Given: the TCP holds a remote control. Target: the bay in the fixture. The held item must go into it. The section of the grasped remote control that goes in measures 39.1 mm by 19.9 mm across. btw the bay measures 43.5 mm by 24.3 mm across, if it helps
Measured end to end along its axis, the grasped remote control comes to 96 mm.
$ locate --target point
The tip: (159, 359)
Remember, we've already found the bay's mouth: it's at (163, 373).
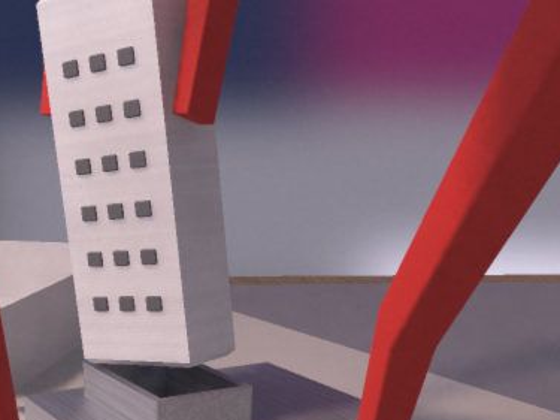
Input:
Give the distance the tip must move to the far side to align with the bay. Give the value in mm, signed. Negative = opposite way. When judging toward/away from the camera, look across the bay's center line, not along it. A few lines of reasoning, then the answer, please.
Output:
Tip at (159, 359), bay at (163, 373)
Gap along the axis ≈ 3.7 mm
Pushed straight in, it lands at (159, 371)
Its miss has a component of 1.3 px to the far side
Scale that way ≈ 0.91 px/mm
Offset = 1.3 / 0.91 = 1.4 mm
=> -1.4

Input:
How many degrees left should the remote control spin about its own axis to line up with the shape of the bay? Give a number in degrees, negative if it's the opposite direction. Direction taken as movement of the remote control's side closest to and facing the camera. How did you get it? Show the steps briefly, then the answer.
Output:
Across its tip, its midline runs from (113, 357) to (209, 361)
Matched to the bay, that would run from (132, 352) to (189, 366)
So it's rolled about 22° right
=> 22

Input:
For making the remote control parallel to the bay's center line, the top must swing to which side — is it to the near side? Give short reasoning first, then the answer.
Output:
If it were straight, the remote control would be seen about 76° from end-on
It's seen about 80° from end-on
Its top leans 80 - 76 = 4° to the far side, so its tip points to the near side
=> yes

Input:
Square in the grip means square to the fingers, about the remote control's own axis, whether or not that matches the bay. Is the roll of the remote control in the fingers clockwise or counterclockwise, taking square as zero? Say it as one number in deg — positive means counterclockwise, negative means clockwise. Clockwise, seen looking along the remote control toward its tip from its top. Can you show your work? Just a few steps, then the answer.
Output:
Across its tip, its midline runs from (113, 357) to (209, 361)
Square in the fingers, that would run from (113, 357) to (209, 361)
So it's rolled about 0°
=> 0

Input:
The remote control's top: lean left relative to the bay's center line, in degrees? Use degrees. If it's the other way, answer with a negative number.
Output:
6
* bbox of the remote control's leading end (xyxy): [92, 351, 228, 367]
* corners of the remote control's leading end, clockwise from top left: (92, 362), (132, 351), (228, 355), (189, 367)
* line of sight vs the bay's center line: 75°
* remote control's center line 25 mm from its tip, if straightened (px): (158, 269)
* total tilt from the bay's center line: 7°
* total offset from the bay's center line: 1.9 mm
